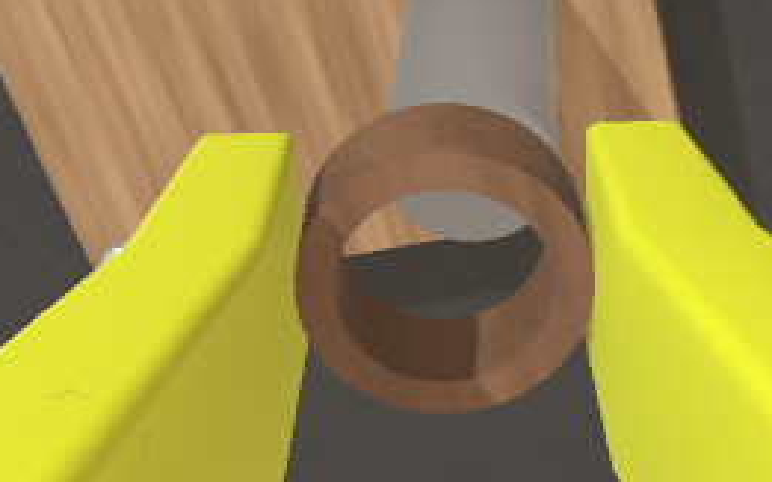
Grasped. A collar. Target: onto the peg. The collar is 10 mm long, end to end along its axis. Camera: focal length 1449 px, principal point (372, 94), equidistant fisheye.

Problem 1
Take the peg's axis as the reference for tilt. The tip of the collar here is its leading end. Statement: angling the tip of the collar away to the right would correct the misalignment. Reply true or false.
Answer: true

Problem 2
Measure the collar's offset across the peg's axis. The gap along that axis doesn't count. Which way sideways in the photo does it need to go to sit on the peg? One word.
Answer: right

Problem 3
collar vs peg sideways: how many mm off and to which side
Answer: 1.9 mm, left

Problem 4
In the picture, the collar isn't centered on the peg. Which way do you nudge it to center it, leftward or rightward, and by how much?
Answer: Rightward, 1.9 mm

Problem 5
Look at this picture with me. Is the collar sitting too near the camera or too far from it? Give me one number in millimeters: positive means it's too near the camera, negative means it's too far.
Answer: -1.5 mm

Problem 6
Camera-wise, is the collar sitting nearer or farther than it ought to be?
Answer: farther

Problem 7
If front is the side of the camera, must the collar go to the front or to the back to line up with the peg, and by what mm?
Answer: To the front, 1.5 mm.

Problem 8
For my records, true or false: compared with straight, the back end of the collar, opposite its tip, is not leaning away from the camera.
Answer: True

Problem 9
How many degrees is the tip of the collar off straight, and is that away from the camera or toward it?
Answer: 9°, away from the camera
